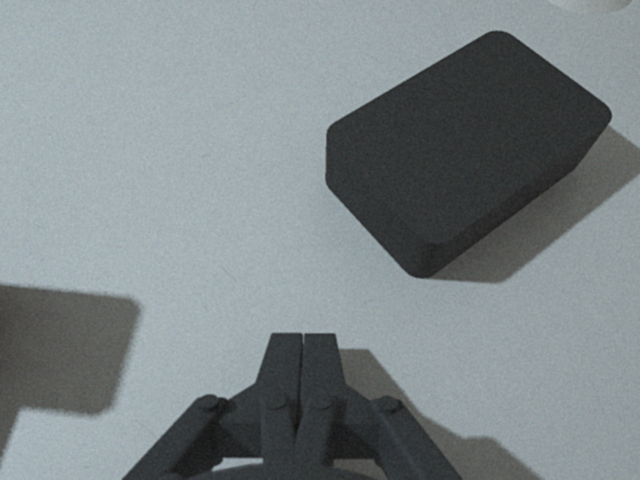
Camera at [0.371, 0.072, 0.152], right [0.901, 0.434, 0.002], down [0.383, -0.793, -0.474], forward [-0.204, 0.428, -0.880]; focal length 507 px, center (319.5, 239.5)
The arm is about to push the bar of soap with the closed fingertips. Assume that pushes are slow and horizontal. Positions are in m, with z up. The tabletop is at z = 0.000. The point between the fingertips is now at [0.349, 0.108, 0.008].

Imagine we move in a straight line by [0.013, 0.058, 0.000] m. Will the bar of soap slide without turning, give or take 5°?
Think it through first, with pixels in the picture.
The push goes from [303, 348] to [416, 210].
In the picture, it goes mostly up.
The center of mass is at [461, 147]. Projected to the push's height, it's at [458, 155].
The push's line passes through the center of mass.
Pushing up, through the center of mass, slides it with almost no turn.
Answer: Yes.
